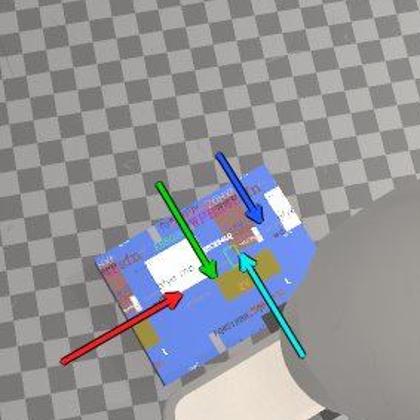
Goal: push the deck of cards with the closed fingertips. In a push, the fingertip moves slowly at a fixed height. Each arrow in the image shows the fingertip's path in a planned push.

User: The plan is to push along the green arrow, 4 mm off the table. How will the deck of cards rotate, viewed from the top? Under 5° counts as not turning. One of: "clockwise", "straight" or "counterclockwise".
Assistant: straight

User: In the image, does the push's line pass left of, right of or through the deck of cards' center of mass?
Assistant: Through it

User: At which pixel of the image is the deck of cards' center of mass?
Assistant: [214, 274]

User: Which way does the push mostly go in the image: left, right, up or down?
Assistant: down

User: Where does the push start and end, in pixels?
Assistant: From [158, 184] to [213, 275]
